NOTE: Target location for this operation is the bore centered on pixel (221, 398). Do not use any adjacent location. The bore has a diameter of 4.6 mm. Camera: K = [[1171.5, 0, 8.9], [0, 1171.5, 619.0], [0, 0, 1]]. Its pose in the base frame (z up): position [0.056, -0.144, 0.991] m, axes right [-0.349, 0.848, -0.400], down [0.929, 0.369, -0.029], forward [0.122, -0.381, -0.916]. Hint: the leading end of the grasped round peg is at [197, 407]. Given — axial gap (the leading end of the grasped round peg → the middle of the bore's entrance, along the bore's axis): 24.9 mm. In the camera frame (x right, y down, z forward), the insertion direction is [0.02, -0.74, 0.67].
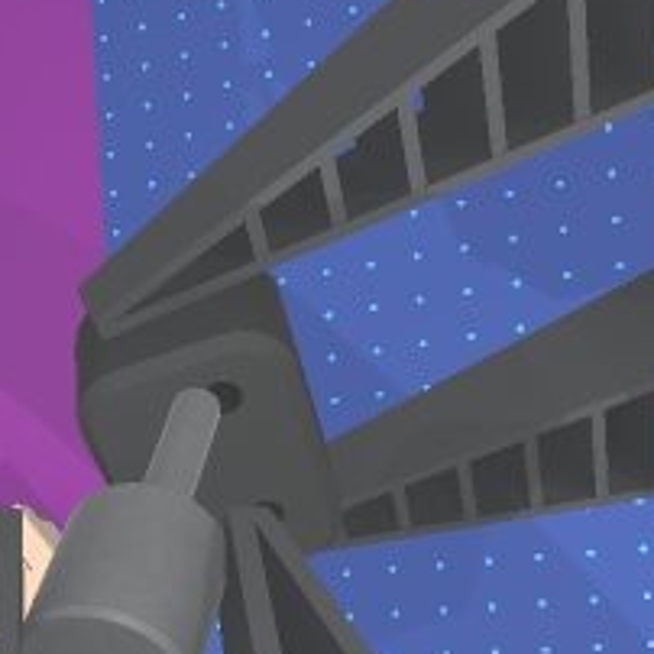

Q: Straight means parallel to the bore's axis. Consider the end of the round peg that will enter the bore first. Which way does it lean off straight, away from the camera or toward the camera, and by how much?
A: Away from the camera, 5°
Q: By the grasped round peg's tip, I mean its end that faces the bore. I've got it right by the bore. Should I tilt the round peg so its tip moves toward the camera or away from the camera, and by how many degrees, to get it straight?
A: Tip toward the camera, 5°
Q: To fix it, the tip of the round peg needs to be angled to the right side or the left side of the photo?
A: It needs to be angled to the left side.
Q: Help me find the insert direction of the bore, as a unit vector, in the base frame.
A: [-0.61, -0.51, -0.60]
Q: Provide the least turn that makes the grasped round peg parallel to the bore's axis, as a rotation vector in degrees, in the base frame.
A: [-12, 2, 11]
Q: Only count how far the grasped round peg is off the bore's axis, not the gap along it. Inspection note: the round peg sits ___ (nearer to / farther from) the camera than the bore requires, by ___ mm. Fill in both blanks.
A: Nearer to, 19 mm
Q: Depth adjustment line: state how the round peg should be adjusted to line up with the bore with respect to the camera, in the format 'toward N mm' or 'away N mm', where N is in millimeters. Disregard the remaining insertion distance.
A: away 19 mm
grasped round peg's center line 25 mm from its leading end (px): [126, 607]
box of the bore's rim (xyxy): [200, 381, 242, 414]
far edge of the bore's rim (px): [223, 414]
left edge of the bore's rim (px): [200, 402]
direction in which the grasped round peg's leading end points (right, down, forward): [0.31, -0.69, 0.66]
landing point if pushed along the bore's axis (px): [175, 253]
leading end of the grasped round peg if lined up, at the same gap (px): [247, 556]
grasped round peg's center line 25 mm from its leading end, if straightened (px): [227, 624]
